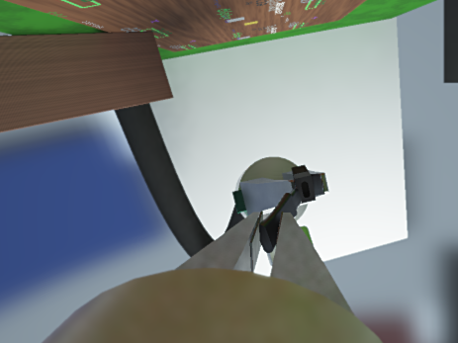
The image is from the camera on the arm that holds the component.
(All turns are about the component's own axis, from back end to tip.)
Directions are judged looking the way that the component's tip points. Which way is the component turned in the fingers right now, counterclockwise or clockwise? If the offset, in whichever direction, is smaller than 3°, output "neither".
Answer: Counterclockwise

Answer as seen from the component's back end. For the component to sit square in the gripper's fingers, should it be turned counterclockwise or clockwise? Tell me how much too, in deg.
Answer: Clockwise, 18°

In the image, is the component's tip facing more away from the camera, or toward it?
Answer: Away

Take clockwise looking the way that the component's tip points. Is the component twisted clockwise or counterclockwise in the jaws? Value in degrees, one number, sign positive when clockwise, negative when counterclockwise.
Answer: -18

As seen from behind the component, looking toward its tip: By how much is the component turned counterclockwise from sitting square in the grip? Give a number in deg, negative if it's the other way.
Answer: 18
